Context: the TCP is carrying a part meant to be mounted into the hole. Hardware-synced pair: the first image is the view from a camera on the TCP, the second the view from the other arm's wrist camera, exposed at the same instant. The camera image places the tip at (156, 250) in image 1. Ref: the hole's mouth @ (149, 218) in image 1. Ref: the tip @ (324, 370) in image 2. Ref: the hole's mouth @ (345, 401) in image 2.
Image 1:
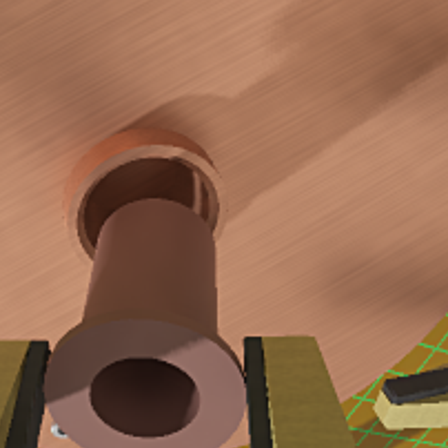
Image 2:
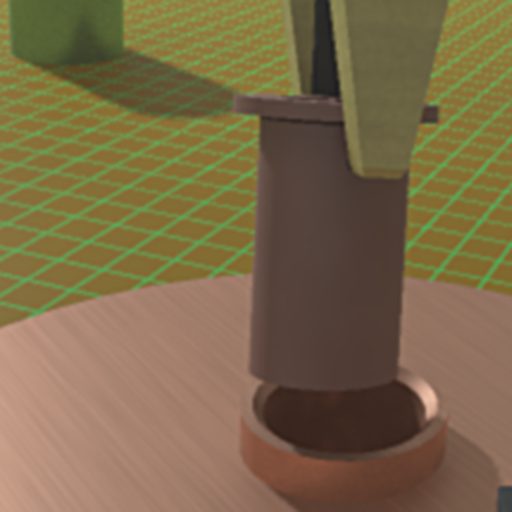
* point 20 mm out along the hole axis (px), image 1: (180, 298)
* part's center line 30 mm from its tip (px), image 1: (145, 384)
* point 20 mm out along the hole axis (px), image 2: (352, 253)
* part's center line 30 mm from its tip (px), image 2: (336, 122)
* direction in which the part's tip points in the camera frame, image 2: [-0.06, 1.00, 0.07]
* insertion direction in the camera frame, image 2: [-0.08, 0.94, 0.33]
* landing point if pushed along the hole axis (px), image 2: (322, 403)
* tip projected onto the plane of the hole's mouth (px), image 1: (150, 233)
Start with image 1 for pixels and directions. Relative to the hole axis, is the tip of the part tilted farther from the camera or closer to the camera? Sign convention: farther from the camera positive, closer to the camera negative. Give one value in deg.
7
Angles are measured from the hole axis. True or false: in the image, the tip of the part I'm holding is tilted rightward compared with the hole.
True
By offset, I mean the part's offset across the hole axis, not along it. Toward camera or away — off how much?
2.8 mm away from the camera.
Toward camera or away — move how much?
2.8 mm toward the camera.
